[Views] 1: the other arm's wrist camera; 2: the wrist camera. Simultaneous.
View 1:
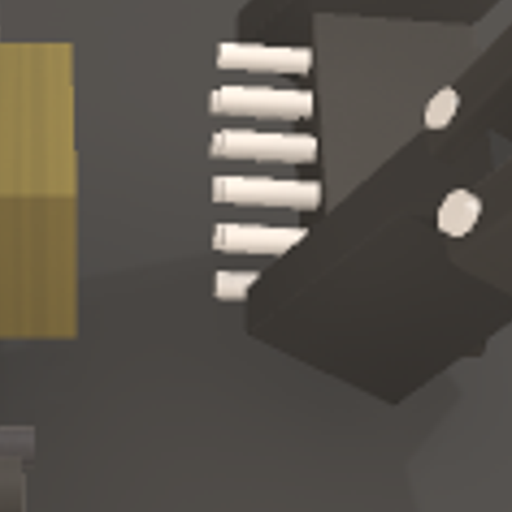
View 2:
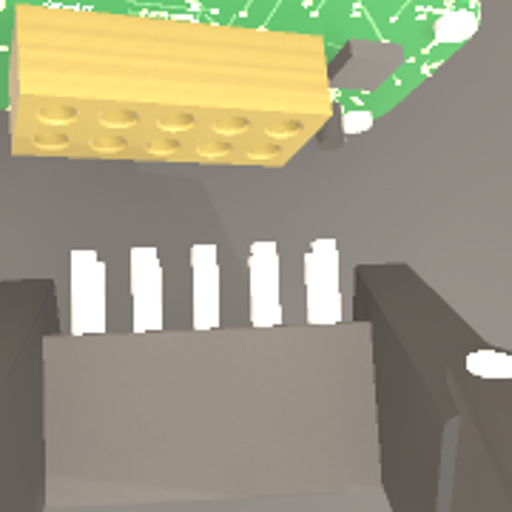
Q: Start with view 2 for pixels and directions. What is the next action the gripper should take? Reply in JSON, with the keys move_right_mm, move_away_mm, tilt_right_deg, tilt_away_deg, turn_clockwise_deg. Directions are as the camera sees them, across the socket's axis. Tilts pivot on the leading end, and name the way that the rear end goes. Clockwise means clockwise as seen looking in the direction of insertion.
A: {"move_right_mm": -3.4, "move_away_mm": -0.7, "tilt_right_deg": 2, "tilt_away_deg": -4, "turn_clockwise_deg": 18}
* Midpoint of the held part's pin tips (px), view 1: [217, 166]
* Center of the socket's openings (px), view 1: [73, 182]
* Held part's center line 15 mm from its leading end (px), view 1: [339, 175]
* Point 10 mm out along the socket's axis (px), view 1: [157, 181]
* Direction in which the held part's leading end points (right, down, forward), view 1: [-1.00, -0.08, -0.06]
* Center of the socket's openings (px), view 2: [169, 135]
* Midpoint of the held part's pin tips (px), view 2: [204, 253]
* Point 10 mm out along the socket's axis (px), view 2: [175, 202]
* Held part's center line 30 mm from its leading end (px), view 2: [214, 474]
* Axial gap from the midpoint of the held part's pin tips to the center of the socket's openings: 18 mm
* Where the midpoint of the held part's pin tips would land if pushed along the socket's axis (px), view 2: [193, 135]
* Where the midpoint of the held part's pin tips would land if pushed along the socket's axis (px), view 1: [73, 167]

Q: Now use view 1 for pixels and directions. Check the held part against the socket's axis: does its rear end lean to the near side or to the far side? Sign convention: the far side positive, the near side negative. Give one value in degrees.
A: 1
